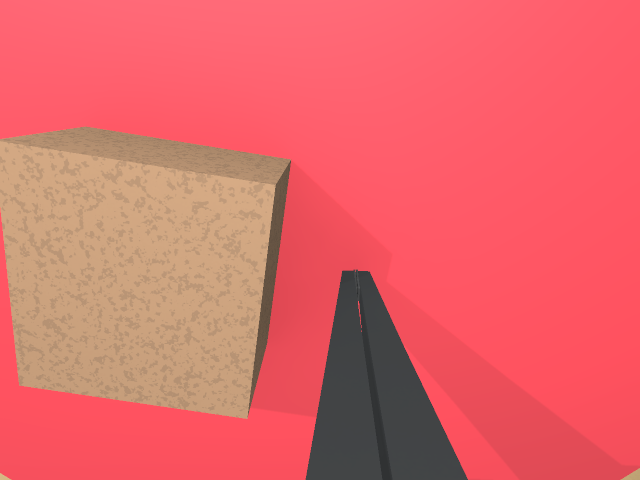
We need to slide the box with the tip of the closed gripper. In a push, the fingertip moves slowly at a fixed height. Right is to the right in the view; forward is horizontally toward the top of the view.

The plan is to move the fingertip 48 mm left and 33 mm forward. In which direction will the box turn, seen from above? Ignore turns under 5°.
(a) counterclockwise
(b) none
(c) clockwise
a

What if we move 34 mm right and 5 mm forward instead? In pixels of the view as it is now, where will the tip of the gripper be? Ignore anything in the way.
(445, 265)
